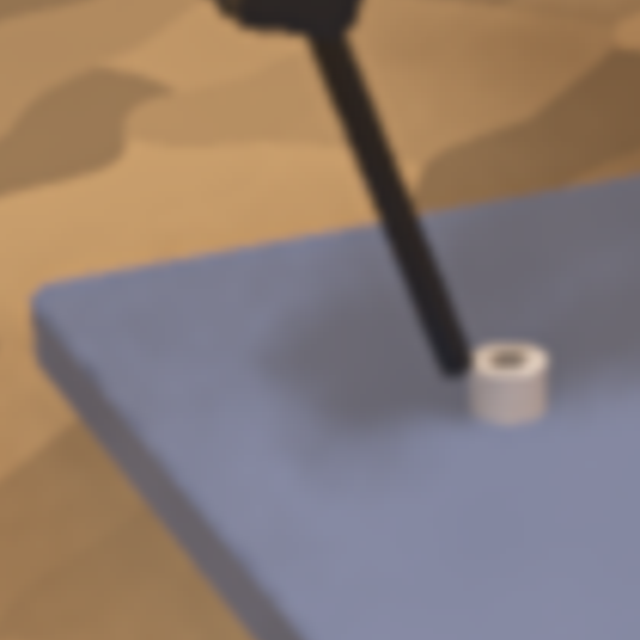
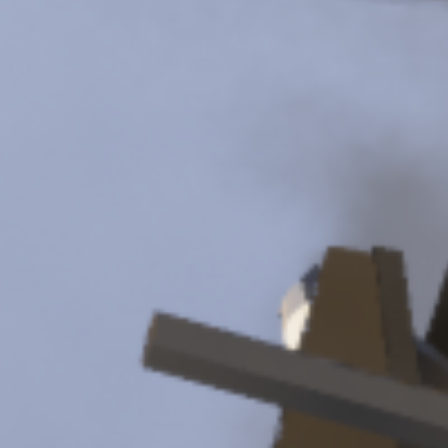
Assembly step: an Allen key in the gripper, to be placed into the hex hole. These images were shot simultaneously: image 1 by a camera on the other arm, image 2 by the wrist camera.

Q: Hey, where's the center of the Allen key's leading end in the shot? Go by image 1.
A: (458, 369)
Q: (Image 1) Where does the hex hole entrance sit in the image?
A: (508, 360)
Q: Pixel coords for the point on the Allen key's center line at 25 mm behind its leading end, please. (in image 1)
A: (350, 99)
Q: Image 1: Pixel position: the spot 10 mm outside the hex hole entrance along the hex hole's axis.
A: (508, 245)
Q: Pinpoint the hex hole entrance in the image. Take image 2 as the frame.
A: (321, 335)
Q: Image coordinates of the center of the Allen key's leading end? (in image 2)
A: (319, 284)
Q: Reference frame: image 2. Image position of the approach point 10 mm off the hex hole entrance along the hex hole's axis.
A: (332, 397)
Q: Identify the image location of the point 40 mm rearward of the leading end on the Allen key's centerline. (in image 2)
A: (419, 369)
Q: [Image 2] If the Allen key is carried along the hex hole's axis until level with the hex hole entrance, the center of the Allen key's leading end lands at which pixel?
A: (318, 280)
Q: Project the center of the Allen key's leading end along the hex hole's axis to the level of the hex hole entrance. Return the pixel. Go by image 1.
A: (458, 375)
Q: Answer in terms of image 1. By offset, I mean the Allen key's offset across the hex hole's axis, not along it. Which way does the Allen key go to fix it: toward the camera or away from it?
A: Away from the camera, 3 mm.
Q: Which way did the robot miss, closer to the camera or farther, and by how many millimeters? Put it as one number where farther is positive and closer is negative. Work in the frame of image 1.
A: -3 mm
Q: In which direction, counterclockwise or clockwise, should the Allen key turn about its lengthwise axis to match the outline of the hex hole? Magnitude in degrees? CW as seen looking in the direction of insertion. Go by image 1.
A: Unclear from this view: somewhere between 3 degrees clockwise and 25 degrees counterclockwise. I'd look again from closer, or from another side.
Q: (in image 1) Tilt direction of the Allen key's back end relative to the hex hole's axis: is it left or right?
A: left
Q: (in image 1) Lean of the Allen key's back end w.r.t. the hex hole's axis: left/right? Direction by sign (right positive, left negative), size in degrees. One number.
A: -19
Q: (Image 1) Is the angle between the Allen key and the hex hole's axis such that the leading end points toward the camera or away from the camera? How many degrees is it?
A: away, 6 degrees
